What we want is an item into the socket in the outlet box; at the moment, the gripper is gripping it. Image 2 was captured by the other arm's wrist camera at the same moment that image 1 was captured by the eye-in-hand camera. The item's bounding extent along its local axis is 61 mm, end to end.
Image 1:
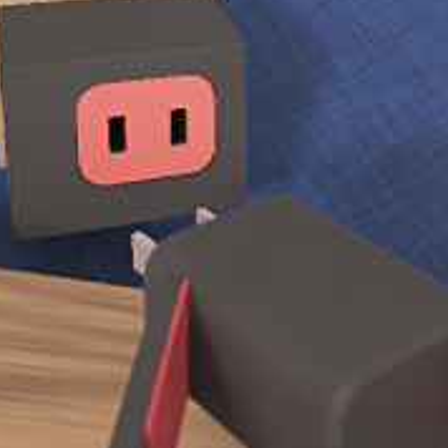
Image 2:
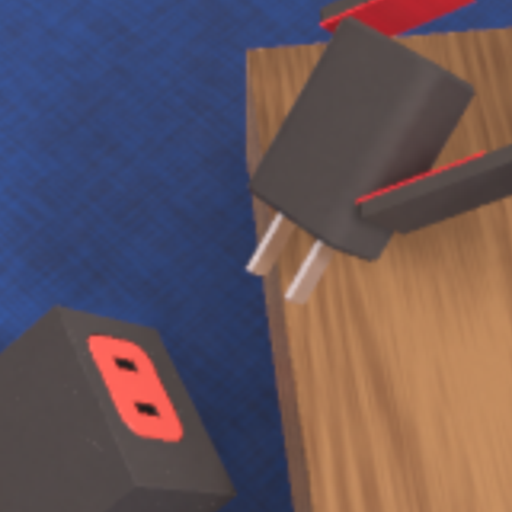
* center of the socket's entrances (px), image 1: (148, 130)
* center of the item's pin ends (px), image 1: (168, 236)
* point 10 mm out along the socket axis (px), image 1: (156, 151)
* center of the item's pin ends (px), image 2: (274, 287)
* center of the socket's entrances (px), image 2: (136, 386)
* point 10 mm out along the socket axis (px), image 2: (166, 361)
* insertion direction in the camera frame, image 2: [-0.72, 0.63, 0.29]
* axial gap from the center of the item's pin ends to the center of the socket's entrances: 43.2 mm
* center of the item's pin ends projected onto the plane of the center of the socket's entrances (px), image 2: (141, 399)
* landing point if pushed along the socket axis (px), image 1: (130, 131)
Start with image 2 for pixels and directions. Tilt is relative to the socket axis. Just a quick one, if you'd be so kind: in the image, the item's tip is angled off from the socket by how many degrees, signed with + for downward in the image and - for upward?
+19.7°
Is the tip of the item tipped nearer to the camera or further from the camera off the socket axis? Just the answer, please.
nearer
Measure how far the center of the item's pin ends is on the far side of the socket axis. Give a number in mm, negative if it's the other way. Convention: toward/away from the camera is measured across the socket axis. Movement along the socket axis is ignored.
-2.0
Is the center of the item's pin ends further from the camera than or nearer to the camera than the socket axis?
nearer
